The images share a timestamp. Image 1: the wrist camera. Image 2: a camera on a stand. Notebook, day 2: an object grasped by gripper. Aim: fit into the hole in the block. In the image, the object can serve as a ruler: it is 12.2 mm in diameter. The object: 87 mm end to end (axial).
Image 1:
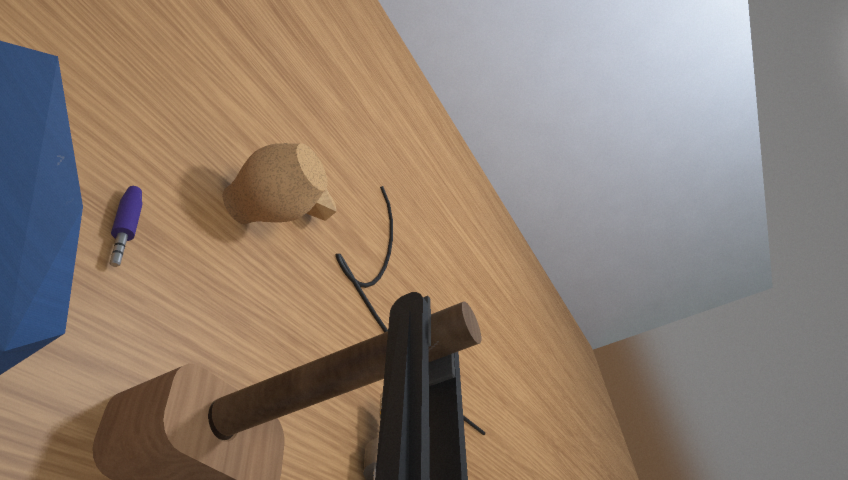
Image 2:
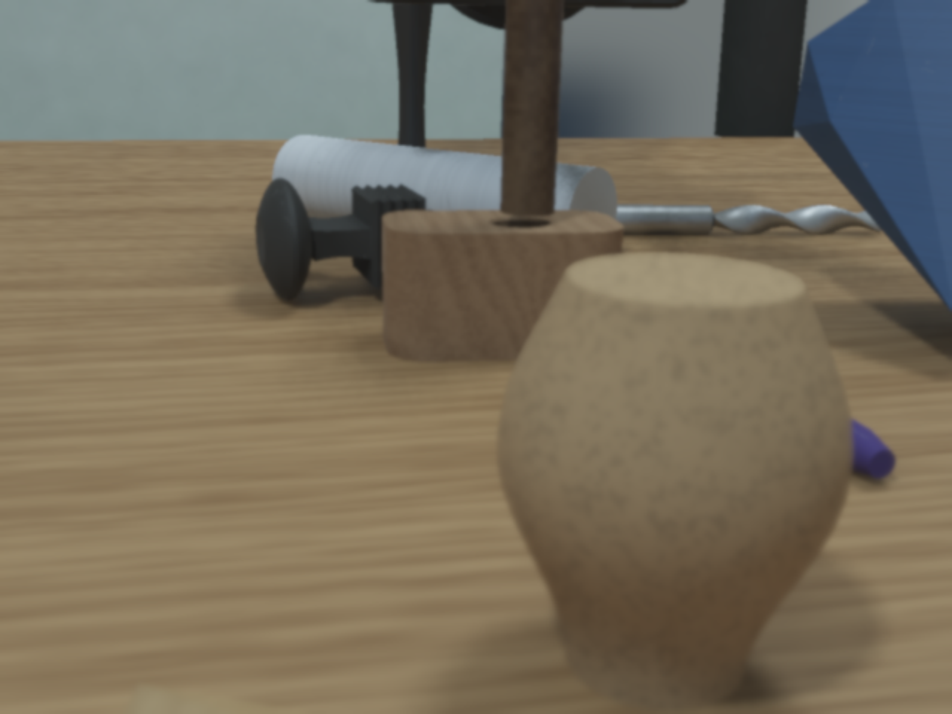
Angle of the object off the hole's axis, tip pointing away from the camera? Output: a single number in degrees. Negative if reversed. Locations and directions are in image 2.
0
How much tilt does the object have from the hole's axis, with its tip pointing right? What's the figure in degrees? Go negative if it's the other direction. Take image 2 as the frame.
0
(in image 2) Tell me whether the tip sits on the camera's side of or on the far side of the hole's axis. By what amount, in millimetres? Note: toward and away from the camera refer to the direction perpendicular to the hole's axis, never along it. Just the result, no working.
1 mm to the far side
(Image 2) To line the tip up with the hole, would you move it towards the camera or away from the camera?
towards
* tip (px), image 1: (225, 416)
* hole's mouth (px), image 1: (224, 419)
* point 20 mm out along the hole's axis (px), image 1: (274, 400)
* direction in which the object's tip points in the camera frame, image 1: [-0.88, 0.39, 0.28]
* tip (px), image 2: (527, 211)
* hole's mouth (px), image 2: (519, 222)
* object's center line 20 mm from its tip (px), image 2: (530, 120)
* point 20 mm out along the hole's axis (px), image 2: (523, 131)
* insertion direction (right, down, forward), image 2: [-0.02, 0.95, 0.30]
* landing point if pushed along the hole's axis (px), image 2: (527, 221)
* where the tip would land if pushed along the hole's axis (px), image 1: (220, 418)
